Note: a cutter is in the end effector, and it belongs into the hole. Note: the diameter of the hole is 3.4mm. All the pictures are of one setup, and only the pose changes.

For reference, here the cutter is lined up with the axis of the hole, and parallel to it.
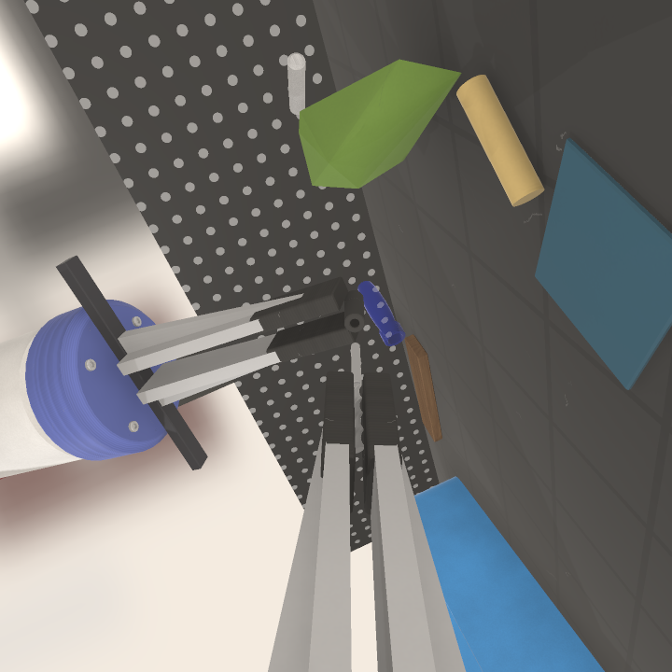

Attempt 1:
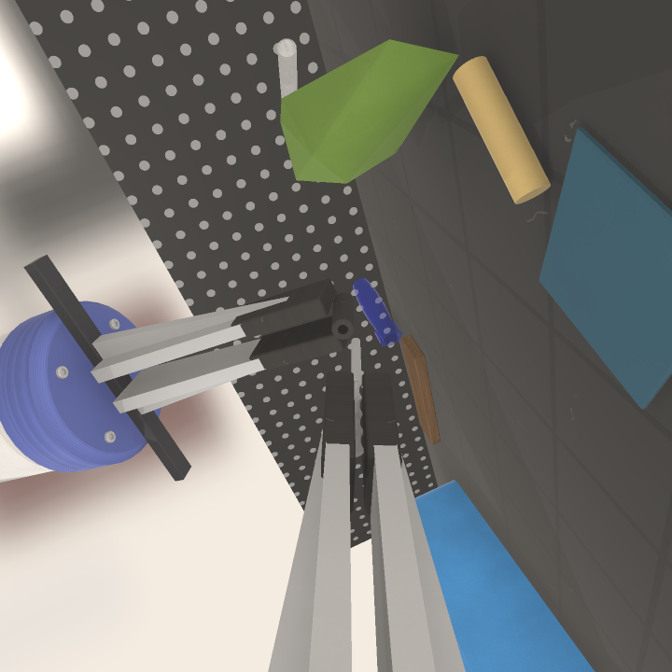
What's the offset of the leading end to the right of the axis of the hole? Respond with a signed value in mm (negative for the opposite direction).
4
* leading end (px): x=355, y=341
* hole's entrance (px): x=343, y=329
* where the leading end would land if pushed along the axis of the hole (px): x=355, y=337

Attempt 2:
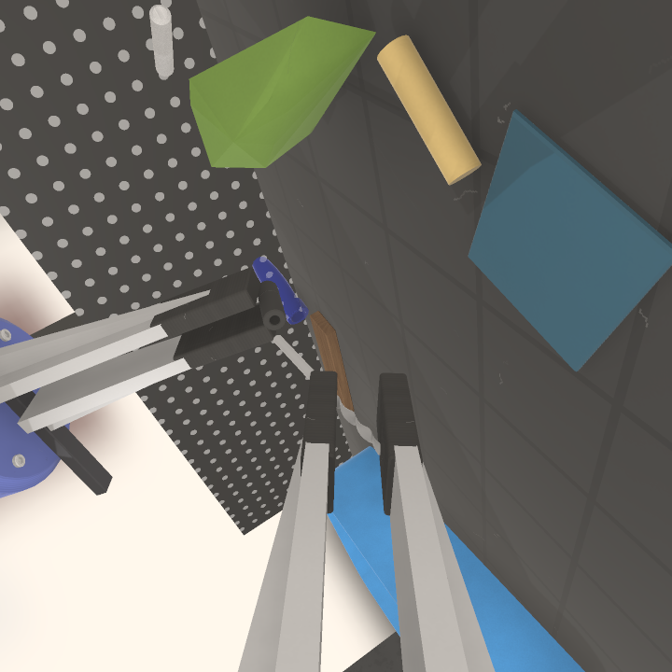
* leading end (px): x=276, y=338
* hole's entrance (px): x=274, y=320
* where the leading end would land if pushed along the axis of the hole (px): x=275, y=330

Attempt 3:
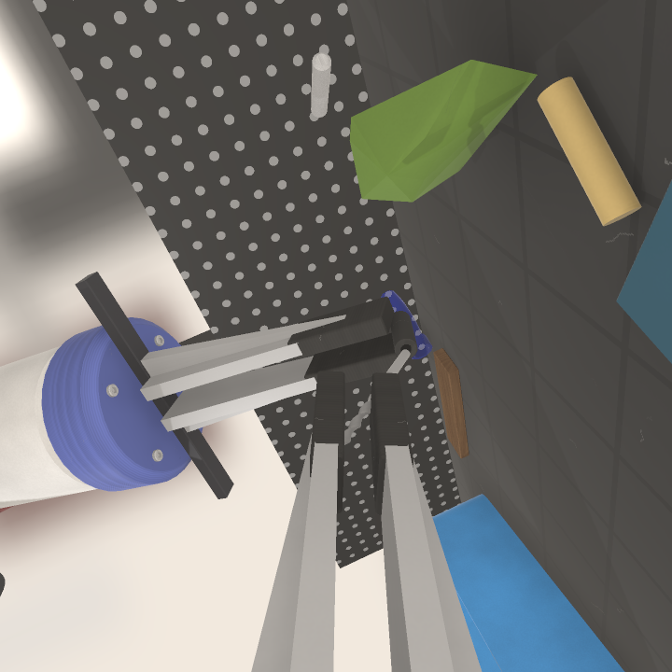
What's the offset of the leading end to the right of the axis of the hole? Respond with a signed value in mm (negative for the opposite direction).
0
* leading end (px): x=406, y=353
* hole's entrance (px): x=406, y=349
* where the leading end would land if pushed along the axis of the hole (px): x=405, y=352
